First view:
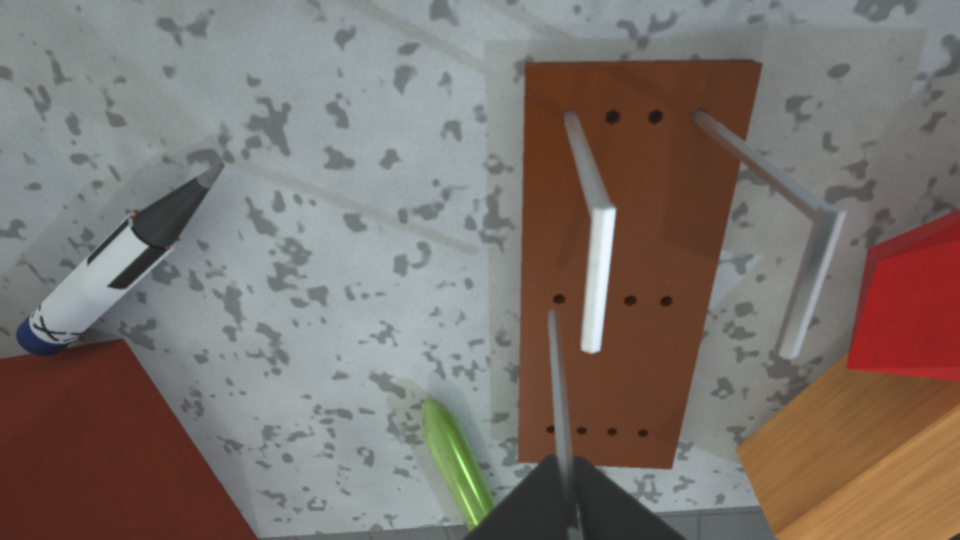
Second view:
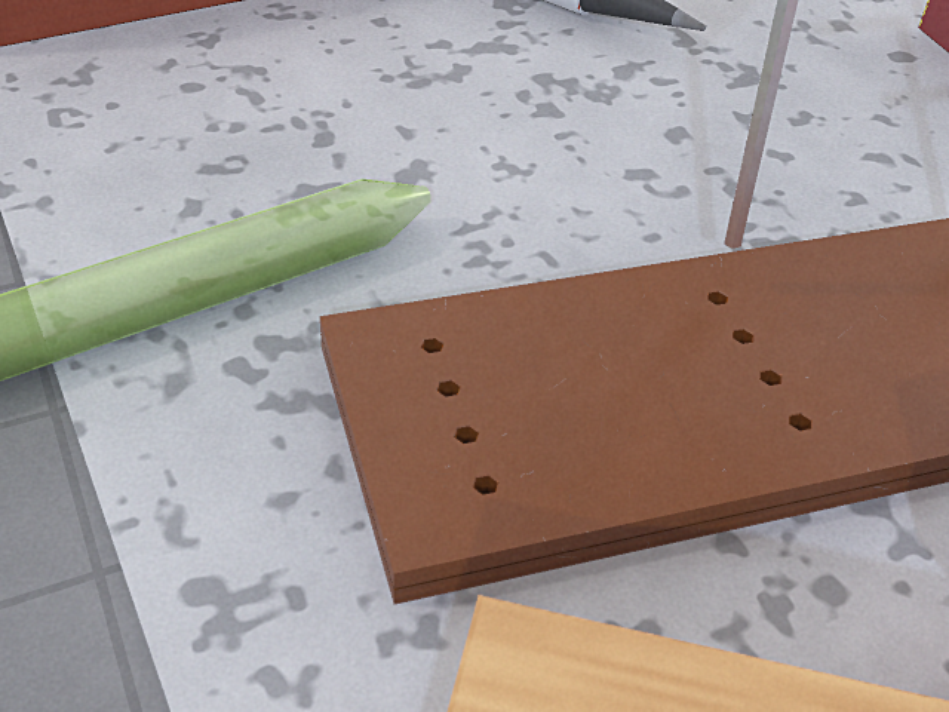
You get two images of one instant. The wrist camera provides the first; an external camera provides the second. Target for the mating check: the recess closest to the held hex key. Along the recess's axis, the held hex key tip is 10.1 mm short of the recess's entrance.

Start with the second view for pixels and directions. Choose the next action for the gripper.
Move the held hex key 3 mm to the near side. Then guide it straight in.
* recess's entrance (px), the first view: (559, 299)
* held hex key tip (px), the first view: (553, 313)
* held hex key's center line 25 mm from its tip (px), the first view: (558, 376)
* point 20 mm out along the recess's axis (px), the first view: (563, 340)
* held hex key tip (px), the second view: (732, 243)
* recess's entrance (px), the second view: (717, 297)
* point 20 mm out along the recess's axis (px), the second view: (742, 206)
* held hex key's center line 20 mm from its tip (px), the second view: (754, 145)
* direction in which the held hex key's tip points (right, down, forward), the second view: [-0.02, 0.71, 0.70]
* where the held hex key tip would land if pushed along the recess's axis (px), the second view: (720, 288)
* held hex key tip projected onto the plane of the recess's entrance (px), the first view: (551, 294)
